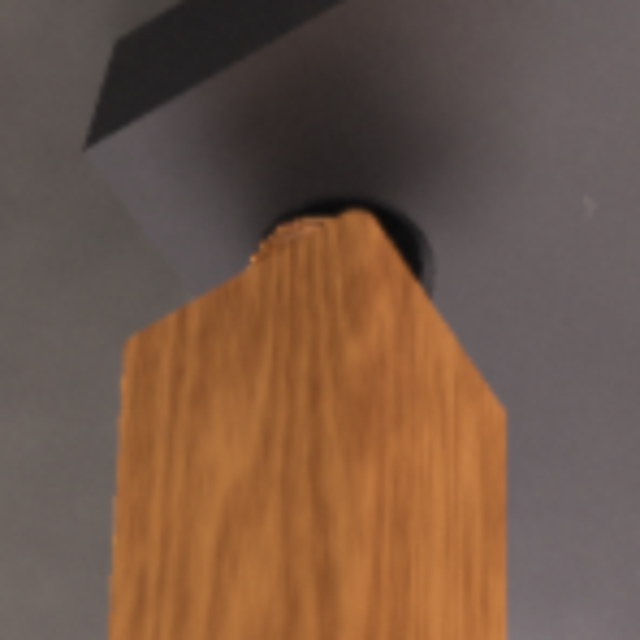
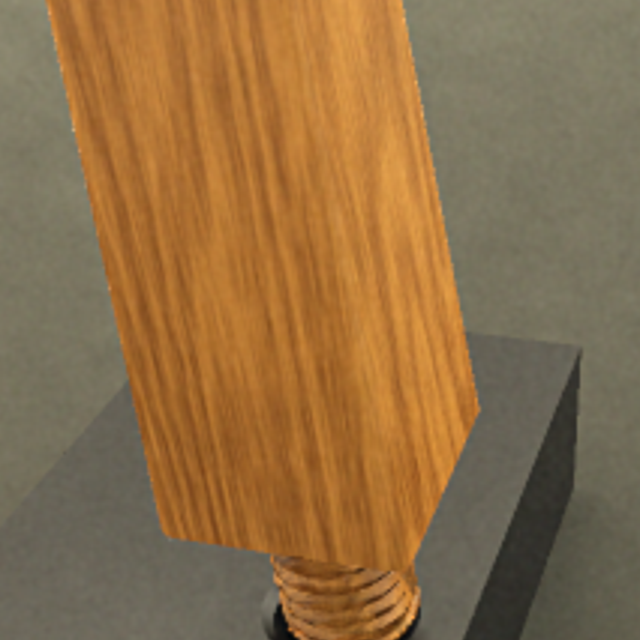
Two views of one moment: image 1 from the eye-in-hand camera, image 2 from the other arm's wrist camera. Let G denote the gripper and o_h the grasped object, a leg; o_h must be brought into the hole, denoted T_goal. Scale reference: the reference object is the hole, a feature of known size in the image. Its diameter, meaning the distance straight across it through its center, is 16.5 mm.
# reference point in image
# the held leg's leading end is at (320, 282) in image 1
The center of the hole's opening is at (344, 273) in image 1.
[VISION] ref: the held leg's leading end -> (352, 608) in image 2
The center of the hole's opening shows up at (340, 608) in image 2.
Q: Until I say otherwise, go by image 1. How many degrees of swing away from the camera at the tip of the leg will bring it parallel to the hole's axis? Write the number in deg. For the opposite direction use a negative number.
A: -4.6
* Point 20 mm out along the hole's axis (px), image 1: (340, 379)
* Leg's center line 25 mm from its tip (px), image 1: (316, 403)
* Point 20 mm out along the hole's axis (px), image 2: (327, 477)
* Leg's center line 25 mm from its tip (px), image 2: (318, 442)
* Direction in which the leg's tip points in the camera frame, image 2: [0.19, 0.76, 0.62]
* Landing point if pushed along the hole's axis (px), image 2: (353, 620)
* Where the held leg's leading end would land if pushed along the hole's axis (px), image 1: (320, 272)
